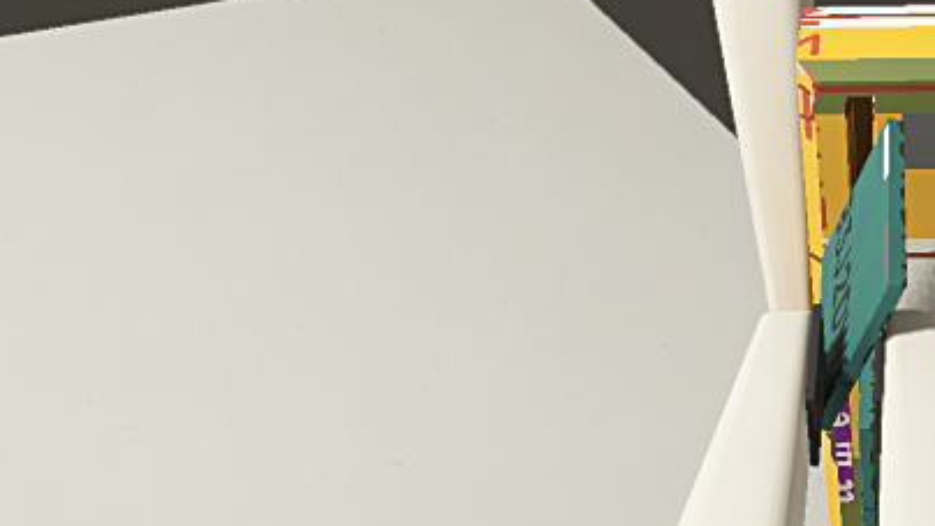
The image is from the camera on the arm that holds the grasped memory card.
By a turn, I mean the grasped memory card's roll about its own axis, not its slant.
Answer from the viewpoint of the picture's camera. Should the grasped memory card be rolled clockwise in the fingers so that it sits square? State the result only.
No
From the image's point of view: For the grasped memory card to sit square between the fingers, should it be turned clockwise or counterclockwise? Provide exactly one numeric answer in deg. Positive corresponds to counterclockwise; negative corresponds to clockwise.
23.2
